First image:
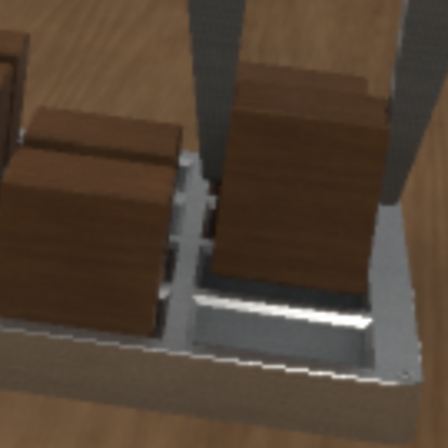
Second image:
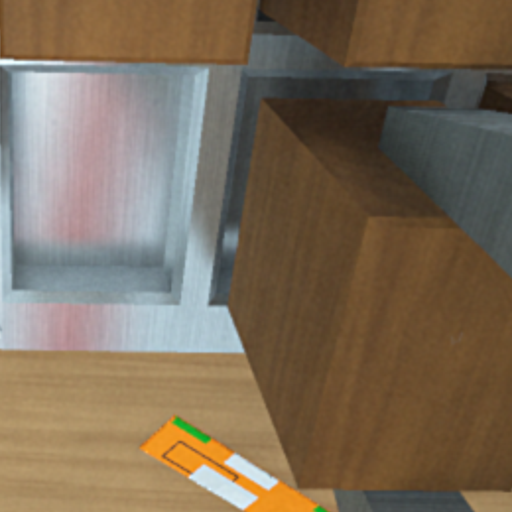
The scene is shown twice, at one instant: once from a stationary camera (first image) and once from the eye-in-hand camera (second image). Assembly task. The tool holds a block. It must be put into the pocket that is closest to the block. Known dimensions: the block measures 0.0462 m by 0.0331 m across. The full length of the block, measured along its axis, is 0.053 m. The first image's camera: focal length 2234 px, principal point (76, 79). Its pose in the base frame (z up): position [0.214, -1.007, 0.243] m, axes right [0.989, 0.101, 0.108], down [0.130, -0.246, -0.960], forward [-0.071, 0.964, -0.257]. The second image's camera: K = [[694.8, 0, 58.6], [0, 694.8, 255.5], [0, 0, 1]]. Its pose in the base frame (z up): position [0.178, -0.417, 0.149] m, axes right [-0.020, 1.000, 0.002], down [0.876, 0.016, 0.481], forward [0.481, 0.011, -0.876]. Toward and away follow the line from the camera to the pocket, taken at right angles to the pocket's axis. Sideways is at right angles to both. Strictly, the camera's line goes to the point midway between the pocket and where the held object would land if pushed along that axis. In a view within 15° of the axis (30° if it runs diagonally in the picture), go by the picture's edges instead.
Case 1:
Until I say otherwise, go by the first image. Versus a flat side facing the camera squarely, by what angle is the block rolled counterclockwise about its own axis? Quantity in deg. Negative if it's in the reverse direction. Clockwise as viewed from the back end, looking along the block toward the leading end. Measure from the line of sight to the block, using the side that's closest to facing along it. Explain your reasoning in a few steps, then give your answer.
Across its leading end, its midline runs from (215, 258) to (360, 278)
Square to the camera, that would run from (215, 257) to (360, 279)
So it's rolled about 2° counterclockwise
Answer: 2

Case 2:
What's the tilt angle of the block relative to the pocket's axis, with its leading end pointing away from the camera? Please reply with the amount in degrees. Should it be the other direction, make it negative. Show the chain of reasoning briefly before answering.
If it were straight, the block would be seen about 71° from end-on
It's seen about 71° from end-on
Its back end leans 71 - 71 = 0°
Answer: 0

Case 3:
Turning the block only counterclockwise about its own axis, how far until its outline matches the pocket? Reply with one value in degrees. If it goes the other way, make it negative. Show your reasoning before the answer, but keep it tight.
Across its leading end, its midline runs from (215, 258) to (360, 278)
Matched to the pocket, that would run from (215, 258) to (360, 278)
So it's rolled about 0°
Answer: 0

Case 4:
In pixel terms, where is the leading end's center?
(287, 268)

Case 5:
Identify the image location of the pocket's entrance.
(282, 277)

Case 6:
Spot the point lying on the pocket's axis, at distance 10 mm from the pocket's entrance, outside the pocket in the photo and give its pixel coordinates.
(287, 246)

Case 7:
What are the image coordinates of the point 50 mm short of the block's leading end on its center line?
(310, 110)

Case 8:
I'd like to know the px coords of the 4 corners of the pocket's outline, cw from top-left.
(205, 247), (361, 268), (364, 308), (200, 285)

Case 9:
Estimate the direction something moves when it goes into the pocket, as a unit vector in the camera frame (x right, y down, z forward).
[-0.11, 0.96, 0.26]

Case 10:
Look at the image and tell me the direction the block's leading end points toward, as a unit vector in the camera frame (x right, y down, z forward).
[-0.11, 0.96, 0.26]

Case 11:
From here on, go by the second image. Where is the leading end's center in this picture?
(322, 210)

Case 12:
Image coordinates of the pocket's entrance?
(319, 199)

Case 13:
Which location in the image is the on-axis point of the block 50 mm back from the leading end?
(442, 361)

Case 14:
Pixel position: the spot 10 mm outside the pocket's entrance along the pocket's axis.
(336, 220)

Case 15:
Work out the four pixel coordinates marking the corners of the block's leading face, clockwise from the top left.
(263, 101), (429, 104), (373, 303), (231, 301)

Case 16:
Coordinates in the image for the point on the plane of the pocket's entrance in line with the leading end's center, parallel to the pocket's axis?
(317, 203)

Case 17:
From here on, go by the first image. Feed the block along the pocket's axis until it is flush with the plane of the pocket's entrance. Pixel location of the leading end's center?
(286, 277)
